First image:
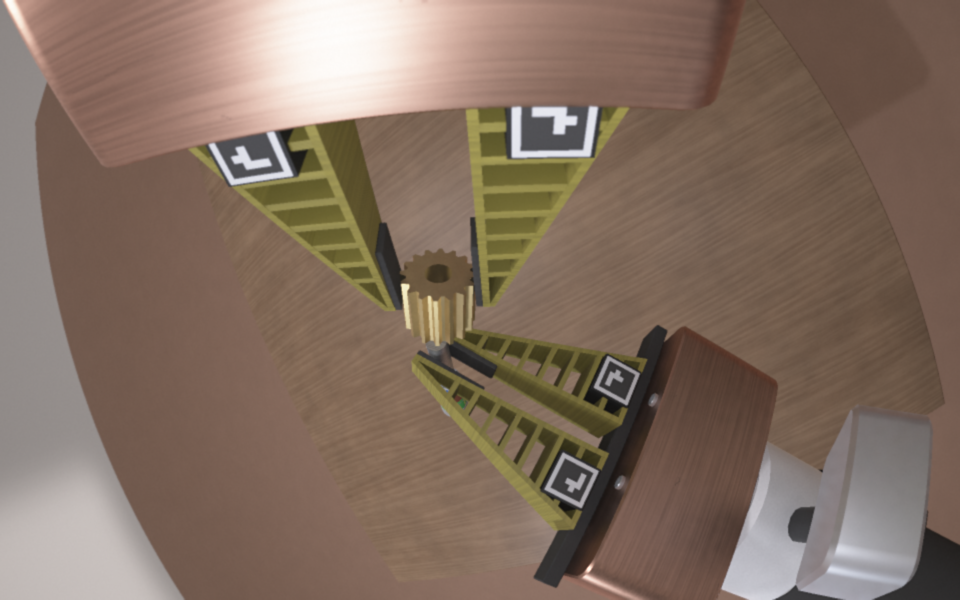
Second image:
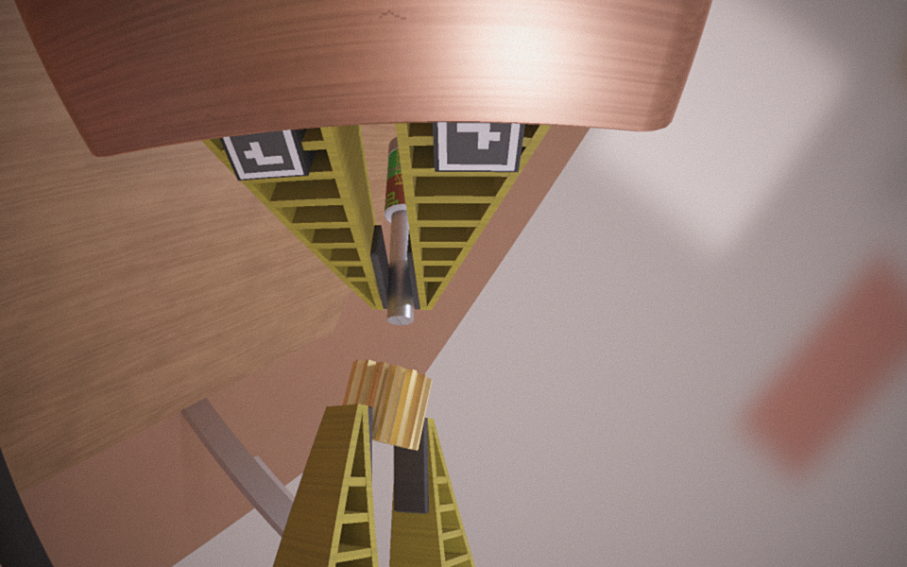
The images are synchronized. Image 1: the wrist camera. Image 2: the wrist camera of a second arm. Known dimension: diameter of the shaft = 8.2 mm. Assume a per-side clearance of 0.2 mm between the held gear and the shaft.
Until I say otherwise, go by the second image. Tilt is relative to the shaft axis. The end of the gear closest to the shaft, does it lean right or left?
It leans right.
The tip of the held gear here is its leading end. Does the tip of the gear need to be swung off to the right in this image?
No.
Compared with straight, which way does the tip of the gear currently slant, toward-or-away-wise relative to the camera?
Toward the camera
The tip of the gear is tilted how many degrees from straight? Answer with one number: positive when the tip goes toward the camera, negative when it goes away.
+3°
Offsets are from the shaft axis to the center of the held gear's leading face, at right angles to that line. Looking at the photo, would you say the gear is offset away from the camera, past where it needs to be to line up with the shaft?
No
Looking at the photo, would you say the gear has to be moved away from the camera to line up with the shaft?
Yes
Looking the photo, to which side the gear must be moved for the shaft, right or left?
Right
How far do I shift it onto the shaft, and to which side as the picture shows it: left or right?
1.9 mm to the right
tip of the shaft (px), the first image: x=435, y=340
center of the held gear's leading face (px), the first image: x=439, y=318
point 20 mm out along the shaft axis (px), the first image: x=428, y=313
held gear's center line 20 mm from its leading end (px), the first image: x=438, y=275
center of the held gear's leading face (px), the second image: x=392, y=372
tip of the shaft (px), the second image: x=400, y=320
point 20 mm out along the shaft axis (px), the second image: x=399, y=383
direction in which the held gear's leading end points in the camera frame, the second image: [0.19, -0.90, 0.40]
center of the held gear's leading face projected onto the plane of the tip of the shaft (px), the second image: x=393, y=317
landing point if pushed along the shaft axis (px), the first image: x=445, y=341
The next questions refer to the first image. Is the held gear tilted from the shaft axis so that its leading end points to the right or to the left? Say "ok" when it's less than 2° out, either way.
left
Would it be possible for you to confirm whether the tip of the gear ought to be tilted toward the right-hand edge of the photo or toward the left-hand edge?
It ought to be tilted toward the right-hand edge.
